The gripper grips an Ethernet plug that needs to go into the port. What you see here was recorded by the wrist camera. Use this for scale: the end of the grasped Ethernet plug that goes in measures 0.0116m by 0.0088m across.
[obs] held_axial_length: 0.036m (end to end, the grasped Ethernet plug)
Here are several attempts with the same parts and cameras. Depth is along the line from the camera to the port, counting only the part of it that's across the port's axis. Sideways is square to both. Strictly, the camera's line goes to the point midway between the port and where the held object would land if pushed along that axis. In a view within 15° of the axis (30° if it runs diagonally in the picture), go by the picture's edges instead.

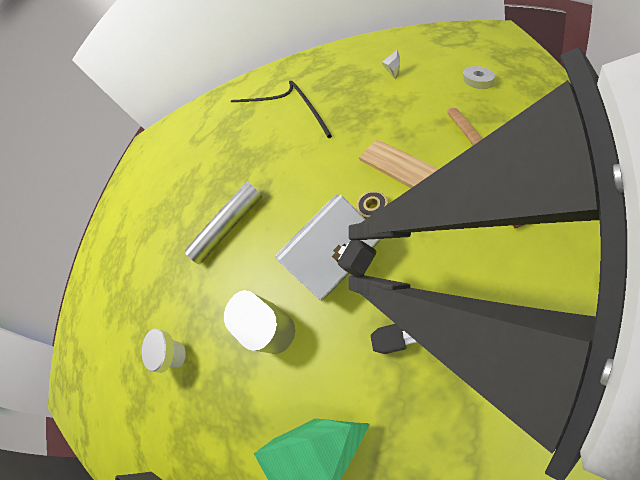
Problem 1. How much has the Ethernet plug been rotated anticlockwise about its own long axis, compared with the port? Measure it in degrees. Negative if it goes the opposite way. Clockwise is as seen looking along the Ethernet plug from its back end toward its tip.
+14
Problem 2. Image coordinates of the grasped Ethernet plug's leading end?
[347, 253]
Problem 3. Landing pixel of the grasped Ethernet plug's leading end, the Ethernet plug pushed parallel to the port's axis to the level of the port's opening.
[343, 252]
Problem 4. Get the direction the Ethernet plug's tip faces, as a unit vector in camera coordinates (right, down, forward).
[-0.10, -0.08, 0.99]

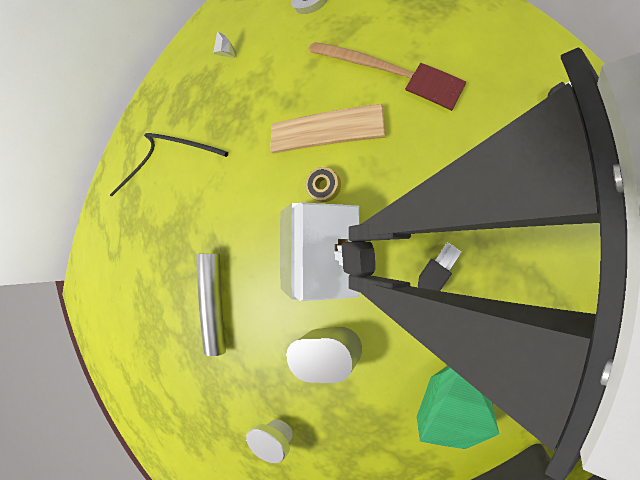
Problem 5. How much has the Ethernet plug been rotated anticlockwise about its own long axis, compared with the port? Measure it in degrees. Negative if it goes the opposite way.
+6
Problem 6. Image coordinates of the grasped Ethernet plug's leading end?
[343, 254]
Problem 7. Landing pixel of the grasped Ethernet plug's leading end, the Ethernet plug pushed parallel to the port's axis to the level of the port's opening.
[340, 254]
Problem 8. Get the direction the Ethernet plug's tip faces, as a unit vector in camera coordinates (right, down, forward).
[-0.25, -0.06, 0.97]

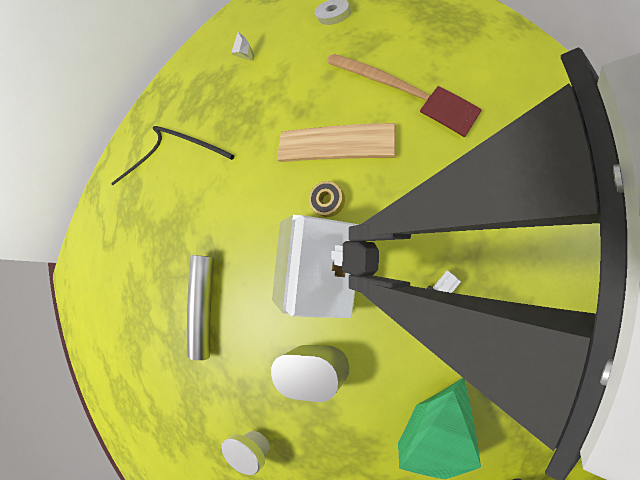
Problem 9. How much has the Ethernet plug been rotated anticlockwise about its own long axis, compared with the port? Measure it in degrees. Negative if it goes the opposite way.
+7
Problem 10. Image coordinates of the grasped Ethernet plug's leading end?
[339, 254]
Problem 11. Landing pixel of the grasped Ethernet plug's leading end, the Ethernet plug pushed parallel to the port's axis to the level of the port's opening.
[339, 254]
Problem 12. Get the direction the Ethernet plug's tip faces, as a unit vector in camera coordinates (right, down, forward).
[-0.38, -0.05, 0.93]

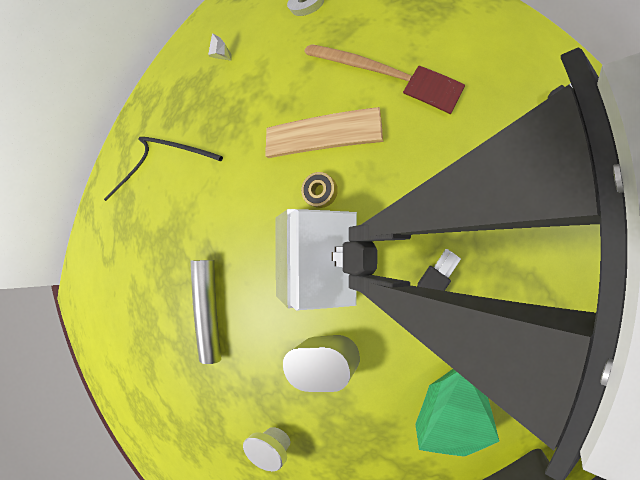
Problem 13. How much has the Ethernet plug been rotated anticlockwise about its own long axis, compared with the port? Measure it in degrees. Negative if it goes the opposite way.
0
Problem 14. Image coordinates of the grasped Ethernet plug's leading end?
[341, 256]
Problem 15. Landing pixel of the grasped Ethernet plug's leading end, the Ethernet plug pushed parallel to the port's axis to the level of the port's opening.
[340, 256]
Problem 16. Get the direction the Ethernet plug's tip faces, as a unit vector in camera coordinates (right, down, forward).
[-0.32, 0.00, 0.95]

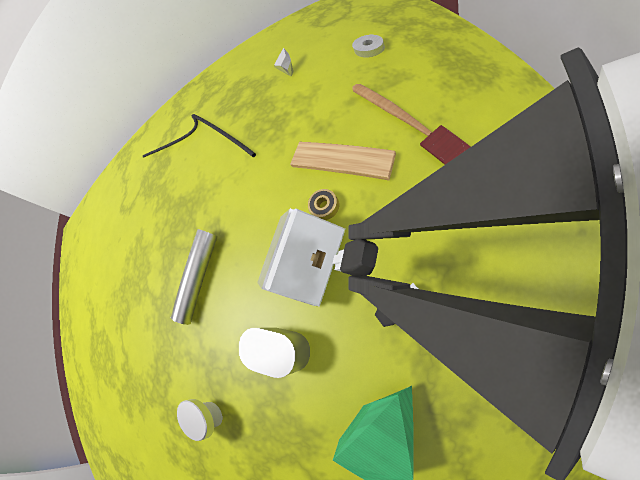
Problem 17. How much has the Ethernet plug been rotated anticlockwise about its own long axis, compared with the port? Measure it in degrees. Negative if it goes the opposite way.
+4
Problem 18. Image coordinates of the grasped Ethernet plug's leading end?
[341, 261]
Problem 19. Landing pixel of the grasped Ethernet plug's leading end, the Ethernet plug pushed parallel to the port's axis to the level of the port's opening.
[326, 260]
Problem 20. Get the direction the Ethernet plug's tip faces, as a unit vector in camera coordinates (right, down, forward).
[-0.31, 0.14, 0.94]

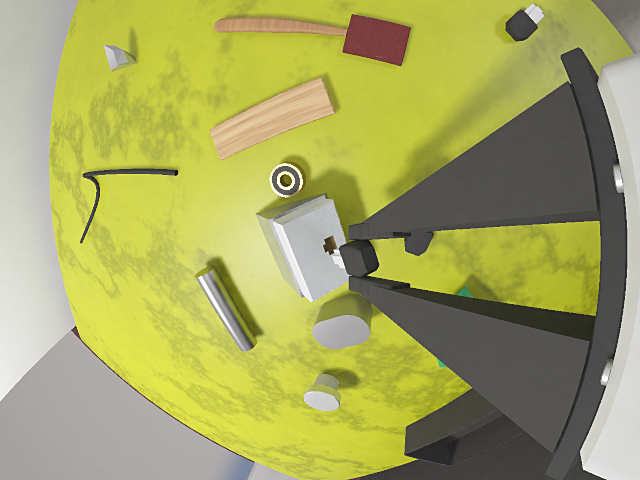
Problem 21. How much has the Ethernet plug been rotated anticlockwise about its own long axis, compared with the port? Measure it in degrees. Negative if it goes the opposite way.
-5
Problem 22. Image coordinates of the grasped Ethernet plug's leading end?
[341, 256]
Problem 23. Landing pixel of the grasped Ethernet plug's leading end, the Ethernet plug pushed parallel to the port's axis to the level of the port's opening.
[327, 250]
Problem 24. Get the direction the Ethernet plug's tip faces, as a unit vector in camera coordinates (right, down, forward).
[-0.32, 0.00, 0.95]

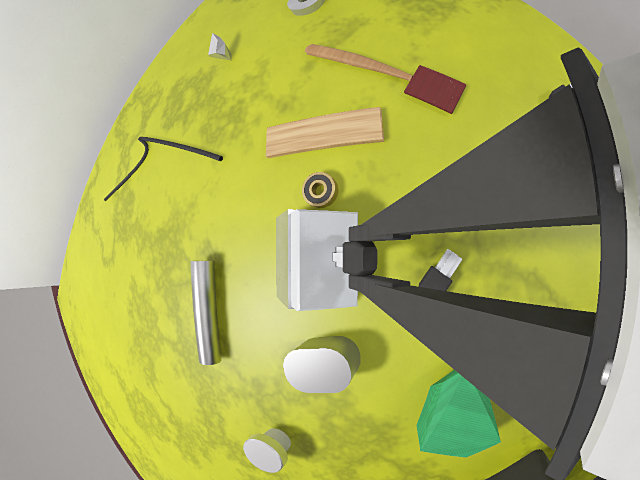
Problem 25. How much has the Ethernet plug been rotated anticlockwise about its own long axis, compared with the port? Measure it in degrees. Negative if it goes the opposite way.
0
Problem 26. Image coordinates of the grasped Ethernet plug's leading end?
[341, 256]
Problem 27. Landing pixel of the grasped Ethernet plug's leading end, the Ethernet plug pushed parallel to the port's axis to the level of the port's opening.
[341, 256]
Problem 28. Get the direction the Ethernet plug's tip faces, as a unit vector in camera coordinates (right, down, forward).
[-0.32, 0.00, 0.95]

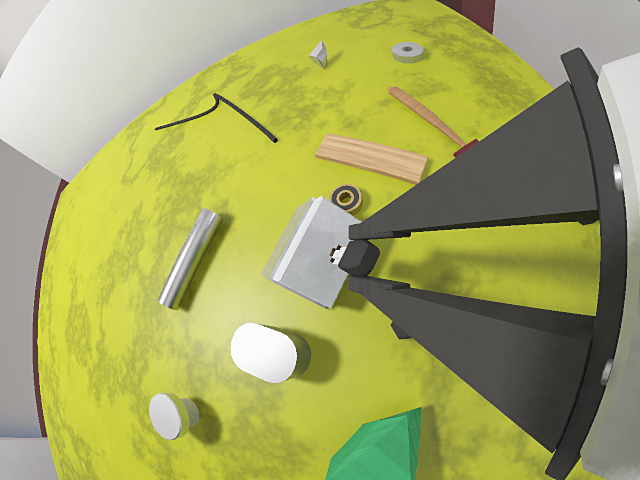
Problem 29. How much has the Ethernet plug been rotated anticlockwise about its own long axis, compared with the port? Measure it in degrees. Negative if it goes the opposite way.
-1
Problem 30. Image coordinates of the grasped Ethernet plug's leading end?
[341, 258]
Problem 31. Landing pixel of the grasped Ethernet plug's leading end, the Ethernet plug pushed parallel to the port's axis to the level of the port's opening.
[336, 258]
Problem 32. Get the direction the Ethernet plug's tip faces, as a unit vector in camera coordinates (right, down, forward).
[-0.32, 0.04, 0.95]
